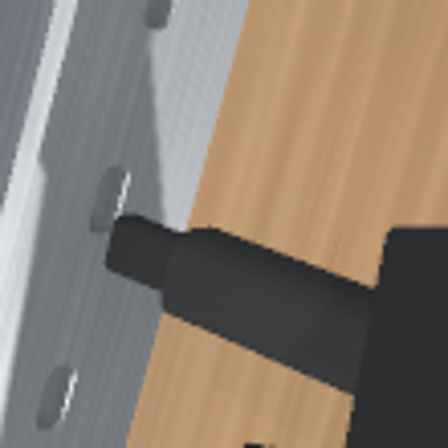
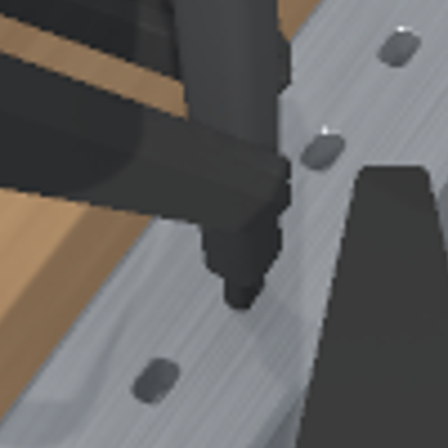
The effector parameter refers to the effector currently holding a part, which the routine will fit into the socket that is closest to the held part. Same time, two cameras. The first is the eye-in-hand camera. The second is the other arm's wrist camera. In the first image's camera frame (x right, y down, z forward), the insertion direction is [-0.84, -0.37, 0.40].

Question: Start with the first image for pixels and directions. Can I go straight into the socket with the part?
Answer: No. Move the part 2.0 mm up in the image and 2.6 mm toward the camera. Then guide it straight in.
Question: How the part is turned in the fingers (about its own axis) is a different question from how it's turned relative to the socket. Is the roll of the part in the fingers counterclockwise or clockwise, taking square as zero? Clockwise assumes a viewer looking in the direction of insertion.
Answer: clockwise
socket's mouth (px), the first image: (109, 200)
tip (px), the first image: (119, 240)
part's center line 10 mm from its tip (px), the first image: (250, 294)
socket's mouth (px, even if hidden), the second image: (242, 261)
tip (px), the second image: (245, 293)
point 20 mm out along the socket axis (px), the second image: (228, 112)
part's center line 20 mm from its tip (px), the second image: (235, 140)
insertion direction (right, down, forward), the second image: [-0.02, 0.48, 0.88]
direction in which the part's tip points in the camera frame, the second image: [-0.03, 0.50, 0.86]
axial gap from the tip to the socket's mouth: 0.2 mm
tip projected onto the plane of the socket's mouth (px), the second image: (245, 294)
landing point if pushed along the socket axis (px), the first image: (116, 239)
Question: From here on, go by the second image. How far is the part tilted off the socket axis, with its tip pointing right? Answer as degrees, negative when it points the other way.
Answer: -0.8
